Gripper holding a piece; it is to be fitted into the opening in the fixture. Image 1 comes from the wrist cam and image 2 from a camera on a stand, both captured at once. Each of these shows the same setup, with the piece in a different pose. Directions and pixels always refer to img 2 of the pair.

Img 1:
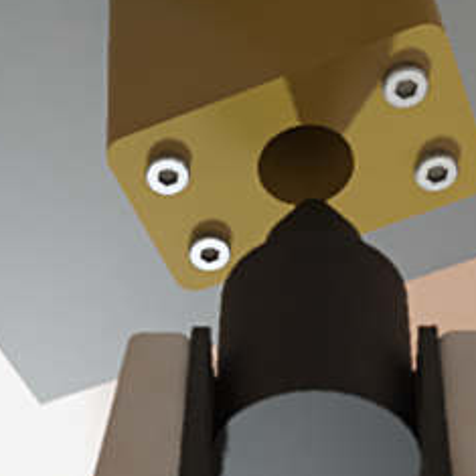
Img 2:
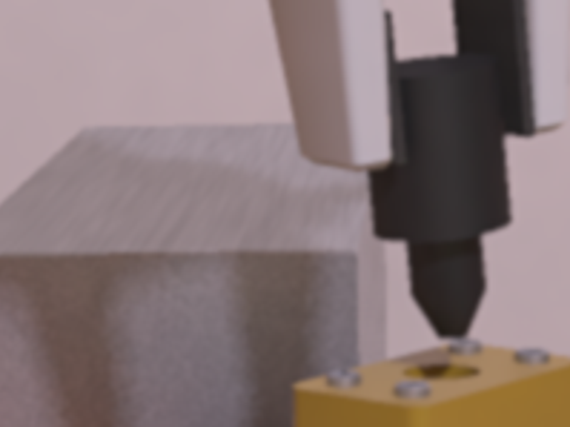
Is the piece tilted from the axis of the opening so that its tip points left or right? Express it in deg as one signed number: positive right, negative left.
5
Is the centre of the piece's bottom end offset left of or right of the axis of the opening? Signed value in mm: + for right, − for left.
1.6

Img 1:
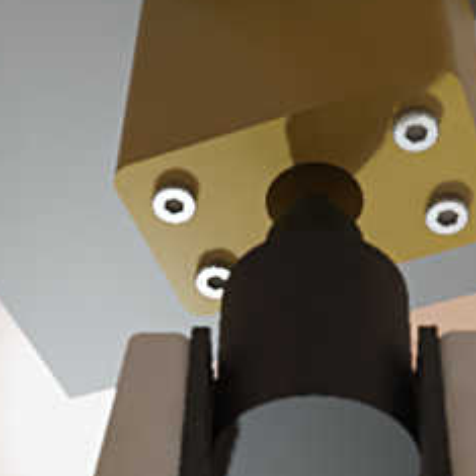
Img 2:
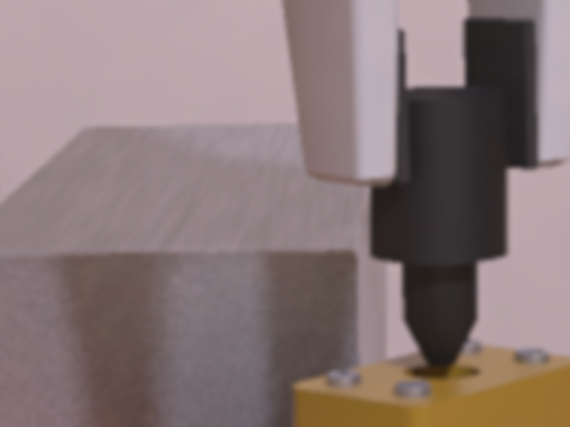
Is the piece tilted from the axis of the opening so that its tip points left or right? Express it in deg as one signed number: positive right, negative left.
0
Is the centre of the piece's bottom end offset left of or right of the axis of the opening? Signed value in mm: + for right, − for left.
0.0
